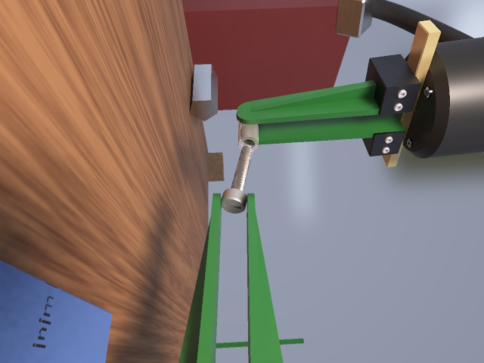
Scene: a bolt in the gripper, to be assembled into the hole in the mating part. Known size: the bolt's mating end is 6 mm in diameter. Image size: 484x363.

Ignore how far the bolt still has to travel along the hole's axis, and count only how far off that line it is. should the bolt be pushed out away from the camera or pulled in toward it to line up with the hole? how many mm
pushed out away from the camera, 4.0 mm
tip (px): (247, 149)
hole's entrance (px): (248, 144)
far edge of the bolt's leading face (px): (247, 153)
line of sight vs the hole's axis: 43°
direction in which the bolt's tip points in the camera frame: [0.19, -0.73, 0.66]
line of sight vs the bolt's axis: 43°
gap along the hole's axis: 7.8 mm
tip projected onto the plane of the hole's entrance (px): (247, 139)
